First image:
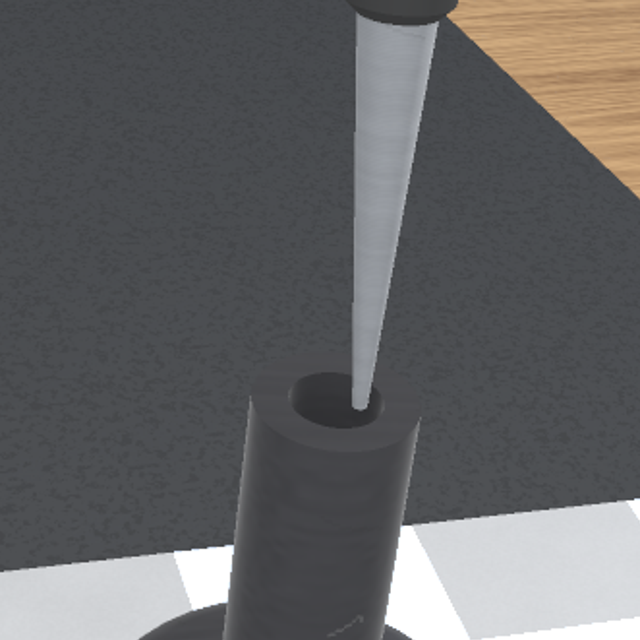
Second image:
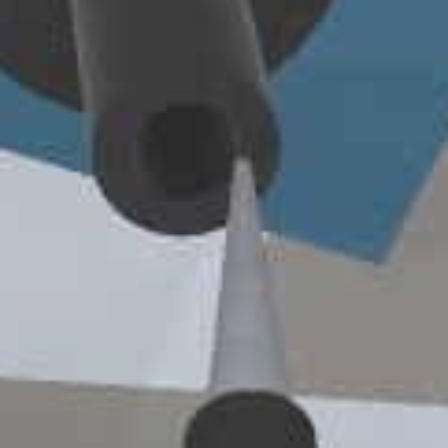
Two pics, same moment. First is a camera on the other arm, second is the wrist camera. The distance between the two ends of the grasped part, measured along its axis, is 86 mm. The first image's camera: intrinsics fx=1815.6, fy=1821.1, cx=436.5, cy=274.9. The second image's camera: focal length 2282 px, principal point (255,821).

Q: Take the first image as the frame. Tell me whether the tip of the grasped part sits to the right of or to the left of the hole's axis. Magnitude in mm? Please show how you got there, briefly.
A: Leading end at (359,406), hole at (336,399)
Gap along the axis ≈ 2.0 mm
Pushed straight in, it lands at (356,427)
Its miss has a component of 23.7 px right
Scale that way ≈ 12.81 px/mm
Offset = 23.7 / 12.81 = 1.9 mm
Final answer: right, 1.9 mm

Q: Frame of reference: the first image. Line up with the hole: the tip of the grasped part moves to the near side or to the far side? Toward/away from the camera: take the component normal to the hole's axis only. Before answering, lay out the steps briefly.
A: The first image: leading end at (359,406), hole at (336,399)
The second image: leading end at (242,165), hole at (186,152)
Let g be the gap along the axis, d the offset away from the first image's camera, and s the offset to the right in the first image
s ≈ 1.9 mm
In the first image it looks -0.2 mm out along the axis: 0.82 g + 0.57 d = -0.2
In the second image it looks 1.6 mm out along the axis: 0.5 g - 0.55 d - 0.66 s = 1.6
Solving: g = 2.1 mm, d = -3.3 mm
Final answer: far side

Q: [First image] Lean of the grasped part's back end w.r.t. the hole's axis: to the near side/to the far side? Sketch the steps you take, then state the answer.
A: If it were straight, the grasped part would be seen about 55° from end-on
It's seen about 60° from end-on
Its back end leans 60 - 55 = 5° to the far side, so its leading end points to the near side
Final answer: far side

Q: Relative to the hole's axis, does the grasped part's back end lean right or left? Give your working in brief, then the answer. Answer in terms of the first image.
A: Leading end at (359,406)
30 mm back along its center line: (396,32)
If it were straight, that would be at (413,48)
The difference has a component of 19.8 px left
At about 14.48 px/mm, that's 19.8 / 14.48 = 1.4 mm
Its back end leans asin(1.4 / 30) = 3° that way, so its leading end points right
Final answer: left
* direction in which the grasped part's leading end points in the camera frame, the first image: [-0.10, 0.90, 0.43]
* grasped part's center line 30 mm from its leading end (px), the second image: (249,420)
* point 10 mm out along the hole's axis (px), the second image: (200,228)
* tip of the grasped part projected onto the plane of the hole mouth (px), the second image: (239,150)

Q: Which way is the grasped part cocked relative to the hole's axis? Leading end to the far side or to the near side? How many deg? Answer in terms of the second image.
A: far side, 1°

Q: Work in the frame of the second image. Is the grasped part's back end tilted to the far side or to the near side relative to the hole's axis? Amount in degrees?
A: near side, 1°
